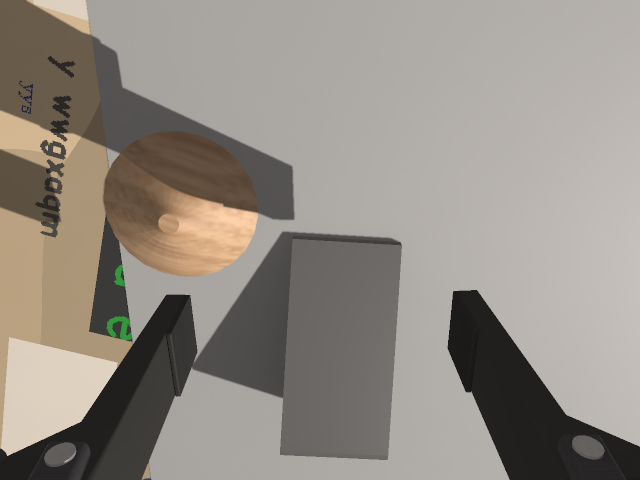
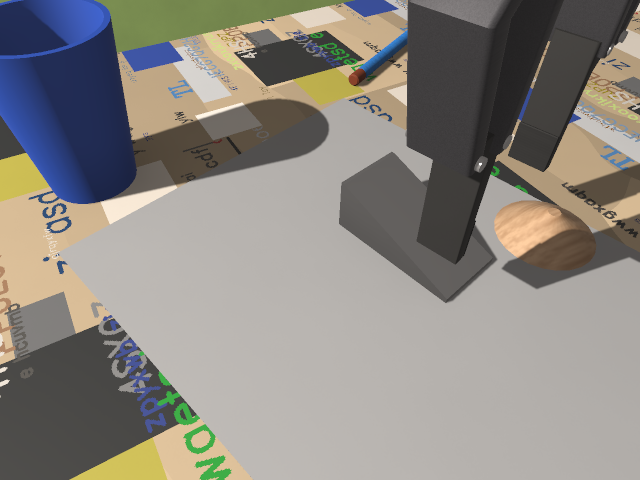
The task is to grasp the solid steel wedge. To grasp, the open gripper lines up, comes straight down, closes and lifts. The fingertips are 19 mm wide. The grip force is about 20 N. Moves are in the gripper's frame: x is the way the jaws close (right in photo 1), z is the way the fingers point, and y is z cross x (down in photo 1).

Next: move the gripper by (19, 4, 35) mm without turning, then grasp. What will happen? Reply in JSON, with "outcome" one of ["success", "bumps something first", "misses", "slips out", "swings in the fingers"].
{"outcome": "slips out"}

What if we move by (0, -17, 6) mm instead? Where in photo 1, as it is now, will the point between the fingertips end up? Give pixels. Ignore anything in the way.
(321, 256)
